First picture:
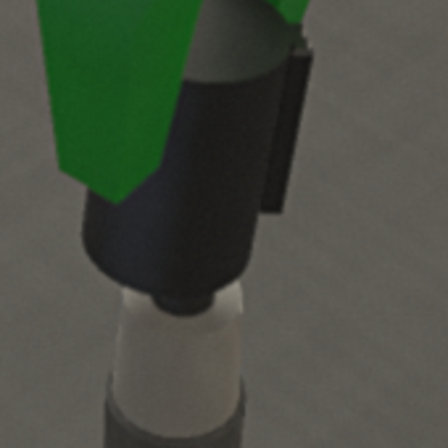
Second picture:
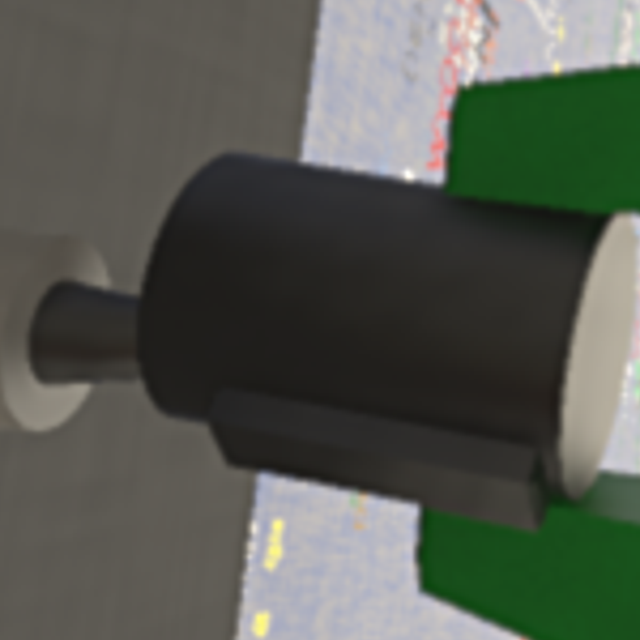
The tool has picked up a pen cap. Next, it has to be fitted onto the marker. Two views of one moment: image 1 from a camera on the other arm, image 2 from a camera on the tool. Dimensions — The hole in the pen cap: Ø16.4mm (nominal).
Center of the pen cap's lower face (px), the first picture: (165, 242)
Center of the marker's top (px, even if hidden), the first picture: (187, 226)
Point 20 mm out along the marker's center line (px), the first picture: (196, 91)
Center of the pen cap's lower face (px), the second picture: (209, 282)
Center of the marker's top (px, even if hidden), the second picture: (194, 344)
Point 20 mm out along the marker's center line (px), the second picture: (455, 367)
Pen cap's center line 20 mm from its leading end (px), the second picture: (466, 328)
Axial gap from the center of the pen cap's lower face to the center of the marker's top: 1.0 mm
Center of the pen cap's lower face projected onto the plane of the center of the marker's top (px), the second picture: (197, 281)
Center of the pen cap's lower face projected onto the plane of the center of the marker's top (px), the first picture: (165, 248)
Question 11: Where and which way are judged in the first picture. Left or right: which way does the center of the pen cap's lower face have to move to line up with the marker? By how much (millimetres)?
Right, 2.3 mm
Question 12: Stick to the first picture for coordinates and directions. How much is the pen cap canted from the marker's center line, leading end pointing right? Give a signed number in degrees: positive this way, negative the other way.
-4
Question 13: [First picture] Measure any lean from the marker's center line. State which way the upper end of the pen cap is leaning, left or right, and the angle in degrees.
Right, 4 degrees
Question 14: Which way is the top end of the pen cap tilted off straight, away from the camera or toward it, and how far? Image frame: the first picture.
Away from the camera, 3 degrees
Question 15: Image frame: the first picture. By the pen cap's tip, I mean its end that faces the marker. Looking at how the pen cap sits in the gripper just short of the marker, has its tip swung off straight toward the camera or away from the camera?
Its tip has swung 3° toward the camera.
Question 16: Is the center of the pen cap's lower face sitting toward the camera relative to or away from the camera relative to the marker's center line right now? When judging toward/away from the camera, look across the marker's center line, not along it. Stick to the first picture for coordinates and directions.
Toward
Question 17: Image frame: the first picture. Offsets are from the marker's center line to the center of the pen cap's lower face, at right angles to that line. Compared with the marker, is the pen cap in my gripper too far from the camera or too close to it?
It's too close to the camera.
